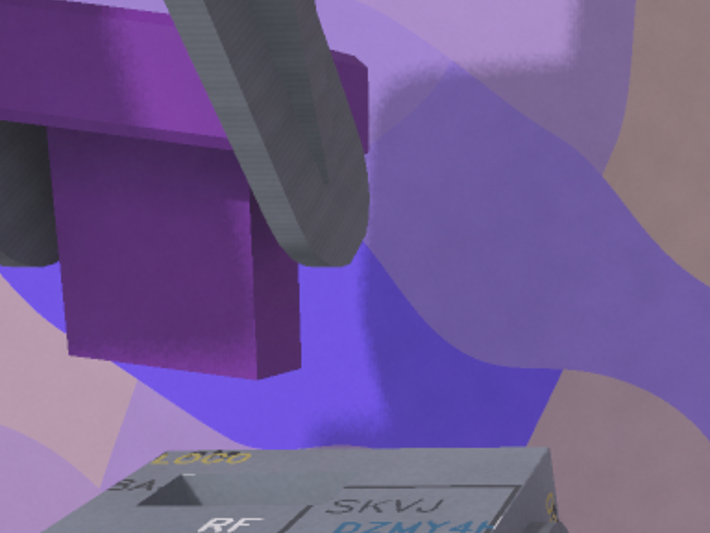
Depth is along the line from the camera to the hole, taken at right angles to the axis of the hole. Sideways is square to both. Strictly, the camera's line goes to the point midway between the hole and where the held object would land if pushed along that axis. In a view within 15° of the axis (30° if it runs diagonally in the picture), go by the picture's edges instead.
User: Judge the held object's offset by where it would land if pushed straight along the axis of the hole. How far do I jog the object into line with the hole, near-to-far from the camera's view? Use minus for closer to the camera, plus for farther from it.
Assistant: -6.8 mm

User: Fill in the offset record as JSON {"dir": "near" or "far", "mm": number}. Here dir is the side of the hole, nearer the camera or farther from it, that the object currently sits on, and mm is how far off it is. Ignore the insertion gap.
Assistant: {"dir": "far", "mm": 6.8}

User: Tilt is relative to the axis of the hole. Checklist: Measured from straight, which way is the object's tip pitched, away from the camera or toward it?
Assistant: The tip is pitched 3° toward the camera.

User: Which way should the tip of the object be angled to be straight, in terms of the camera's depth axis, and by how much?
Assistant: Away from the camera, 3°

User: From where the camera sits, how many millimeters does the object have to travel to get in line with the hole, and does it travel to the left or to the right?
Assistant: 2.7 mm, to the right

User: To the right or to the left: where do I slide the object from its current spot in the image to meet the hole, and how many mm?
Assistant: To the right, 2.7 mm

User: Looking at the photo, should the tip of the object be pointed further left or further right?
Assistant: It should be pointed further right.
